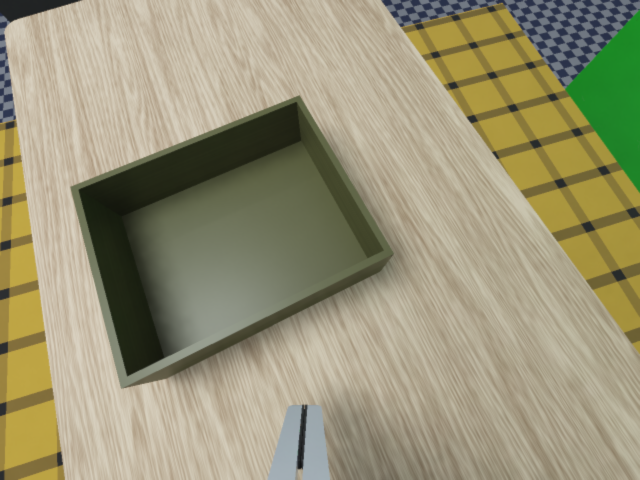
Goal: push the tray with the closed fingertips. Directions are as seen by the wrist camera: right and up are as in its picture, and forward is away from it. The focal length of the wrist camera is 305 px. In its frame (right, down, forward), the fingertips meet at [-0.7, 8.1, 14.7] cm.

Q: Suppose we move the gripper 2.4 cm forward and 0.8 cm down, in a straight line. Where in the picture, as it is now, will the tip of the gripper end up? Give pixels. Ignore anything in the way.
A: [307, 399]

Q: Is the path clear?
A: Yes
